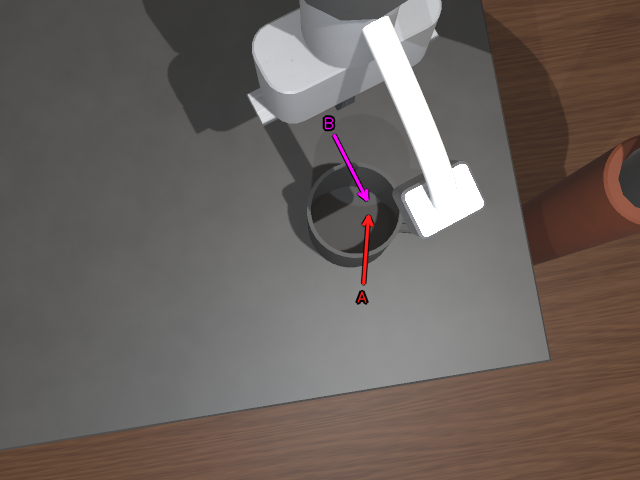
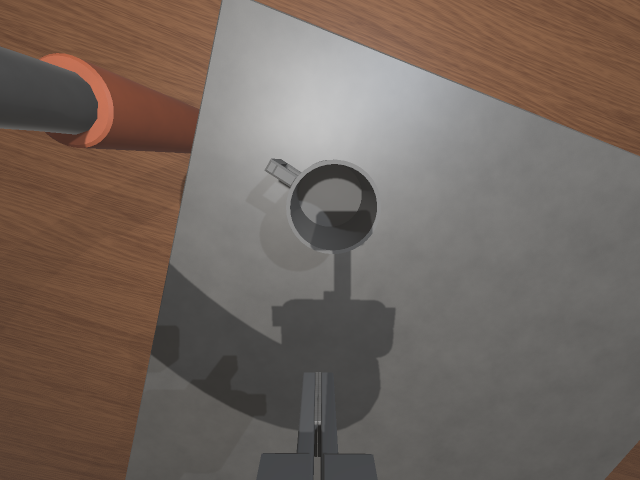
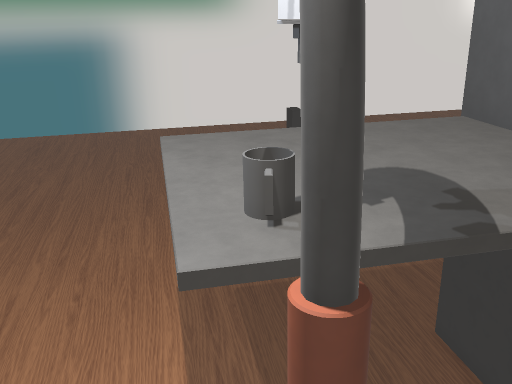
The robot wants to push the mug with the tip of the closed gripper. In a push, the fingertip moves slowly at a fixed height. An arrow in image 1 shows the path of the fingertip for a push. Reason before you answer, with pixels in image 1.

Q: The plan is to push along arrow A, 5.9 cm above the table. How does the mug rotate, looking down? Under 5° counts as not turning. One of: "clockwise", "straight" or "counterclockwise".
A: Center of mass: (358, 219)
Path: (363, 283) to (368, 216)
Looking along the push, its line passes 0.8 cm right of the center of mass.
Pushing on the right turns it counterclockwise.
Answer: counterclockwise
